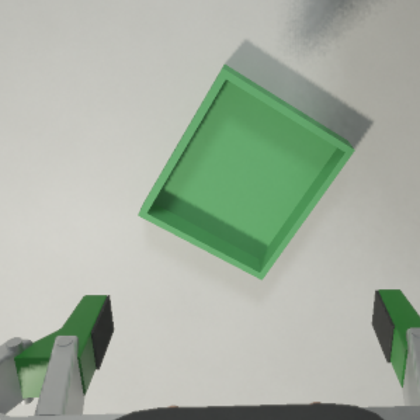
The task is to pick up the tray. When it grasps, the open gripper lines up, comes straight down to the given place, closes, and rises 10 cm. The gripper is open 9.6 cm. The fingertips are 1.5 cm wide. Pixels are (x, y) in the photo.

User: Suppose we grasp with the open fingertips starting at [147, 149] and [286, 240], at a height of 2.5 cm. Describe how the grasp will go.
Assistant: The fingers miss it, and close on air.
